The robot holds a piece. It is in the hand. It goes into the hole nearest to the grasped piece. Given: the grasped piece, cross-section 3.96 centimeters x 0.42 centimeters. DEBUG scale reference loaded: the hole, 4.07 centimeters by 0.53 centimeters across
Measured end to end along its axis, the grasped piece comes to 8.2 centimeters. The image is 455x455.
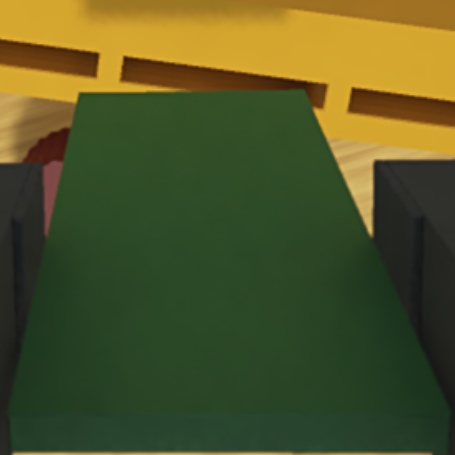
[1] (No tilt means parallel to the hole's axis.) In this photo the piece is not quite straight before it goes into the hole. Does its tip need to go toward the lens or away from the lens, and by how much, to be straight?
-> Away from the lens, 2°
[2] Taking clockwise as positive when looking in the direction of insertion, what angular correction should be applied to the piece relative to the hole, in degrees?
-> 9°
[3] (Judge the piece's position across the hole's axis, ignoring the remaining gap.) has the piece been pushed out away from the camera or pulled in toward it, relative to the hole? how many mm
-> pulled in toward the camera, 3.8 mm
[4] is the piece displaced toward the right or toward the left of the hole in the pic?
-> toward the left
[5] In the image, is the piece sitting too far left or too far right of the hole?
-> Left
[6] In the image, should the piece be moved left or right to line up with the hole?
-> Right
